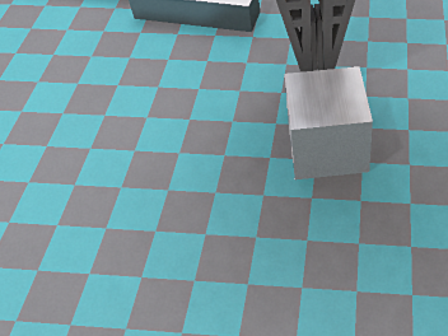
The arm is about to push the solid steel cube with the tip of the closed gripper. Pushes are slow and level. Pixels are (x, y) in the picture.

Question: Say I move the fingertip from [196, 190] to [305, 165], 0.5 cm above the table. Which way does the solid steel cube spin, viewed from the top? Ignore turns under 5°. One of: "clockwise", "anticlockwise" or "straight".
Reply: anticlockwise
